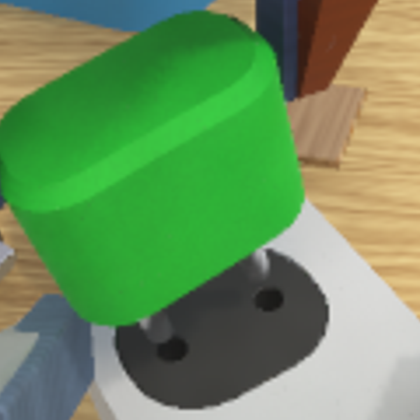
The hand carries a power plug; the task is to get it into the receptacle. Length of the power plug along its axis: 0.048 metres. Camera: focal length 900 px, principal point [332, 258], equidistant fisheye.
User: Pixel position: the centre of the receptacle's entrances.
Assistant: [221, 322]

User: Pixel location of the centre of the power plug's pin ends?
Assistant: [209, 303]

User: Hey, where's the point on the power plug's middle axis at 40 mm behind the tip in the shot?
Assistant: [140, 136]

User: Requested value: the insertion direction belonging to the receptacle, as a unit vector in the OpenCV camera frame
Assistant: [0.02, 0.66, 0.75]

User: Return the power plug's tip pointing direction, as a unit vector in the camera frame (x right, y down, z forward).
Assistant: [0.12, 0.58, 0.80]

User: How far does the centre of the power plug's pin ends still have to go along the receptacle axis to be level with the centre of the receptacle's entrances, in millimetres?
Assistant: 5.9 mm

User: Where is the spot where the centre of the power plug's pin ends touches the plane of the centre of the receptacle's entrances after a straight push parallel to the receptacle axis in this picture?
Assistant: [214, 324]

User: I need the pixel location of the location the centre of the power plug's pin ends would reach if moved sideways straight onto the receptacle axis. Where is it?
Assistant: [216, 301]

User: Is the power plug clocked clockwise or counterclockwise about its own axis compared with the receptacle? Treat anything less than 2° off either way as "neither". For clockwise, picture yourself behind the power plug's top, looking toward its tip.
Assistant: neither

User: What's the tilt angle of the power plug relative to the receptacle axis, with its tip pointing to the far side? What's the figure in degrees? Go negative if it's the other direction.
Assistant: 4

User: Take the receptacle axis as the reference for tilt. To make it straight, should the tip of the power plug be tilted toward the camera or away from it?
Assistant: The tip should be tilted 4° toward the camera.

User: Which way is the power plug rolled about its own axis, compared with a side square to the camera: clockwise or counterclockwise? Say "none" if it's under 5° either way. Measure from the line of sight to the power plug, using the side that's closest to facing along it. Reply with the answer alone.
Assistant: counterclockwise
